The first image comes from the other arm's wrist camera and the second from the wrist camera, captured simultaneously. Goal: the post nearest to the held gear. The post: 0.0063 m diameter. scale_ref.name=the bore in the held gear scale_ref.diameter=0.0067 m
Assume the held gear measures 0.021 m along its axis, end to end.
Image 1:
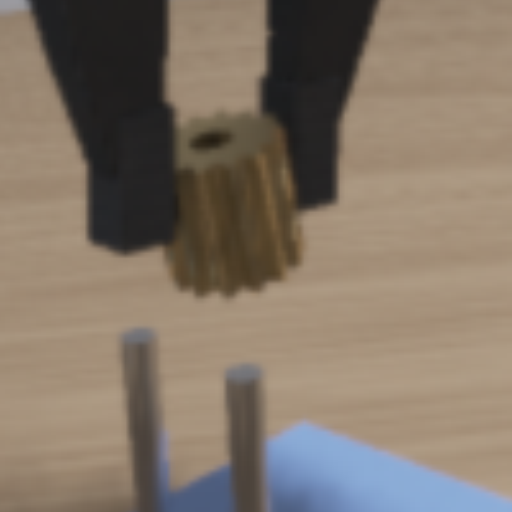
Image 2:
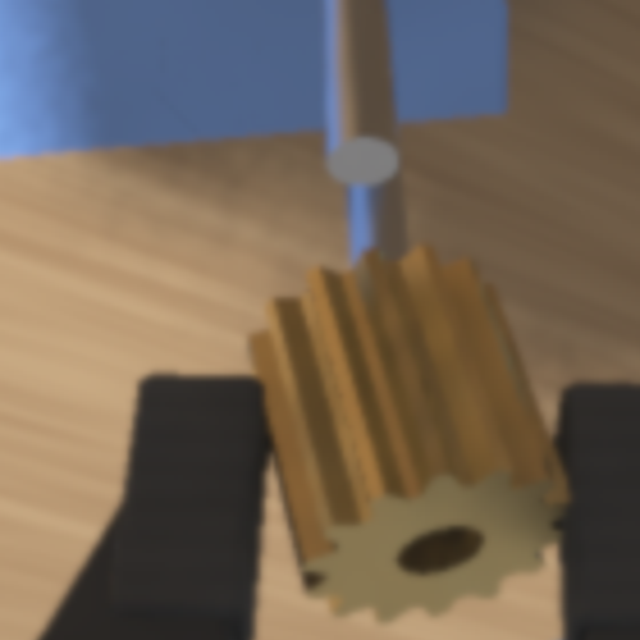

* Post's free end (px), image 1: (244, 372)
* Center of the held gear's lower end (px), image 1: (237, 263)
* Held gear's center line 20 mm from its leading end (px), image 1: (212, 145)
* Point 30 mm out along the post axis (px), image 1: (233, 190)
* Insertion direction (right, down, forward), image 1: [0.03, 0.85, 0.53]
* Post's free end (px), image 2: (362, 162)
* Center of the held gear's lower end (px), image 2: (372, 330)
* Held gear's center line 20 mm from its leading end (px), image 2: (437, 540)
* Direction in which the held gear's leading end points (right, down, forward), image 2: [-0.24, -0.77, 0.59]
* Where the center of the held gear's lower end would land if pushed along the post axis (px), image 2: (362, 162)
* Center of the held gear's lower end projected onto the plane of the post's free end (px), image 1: (243, 372)
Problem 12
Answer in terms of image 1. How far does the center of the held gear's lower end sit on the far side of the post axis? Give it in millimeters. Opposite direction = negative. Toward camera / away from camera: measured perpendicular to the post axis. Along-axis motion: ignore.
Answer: 0
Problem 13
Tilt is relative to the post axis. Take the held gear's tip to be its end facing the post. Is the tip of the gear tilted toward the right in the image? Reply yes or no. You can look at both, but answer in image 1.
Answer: yes
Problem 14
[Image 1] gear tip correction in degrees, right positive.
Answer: -8
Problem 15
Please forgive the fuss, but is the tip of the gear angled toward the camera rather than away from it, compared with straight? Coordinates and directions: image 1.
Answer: No
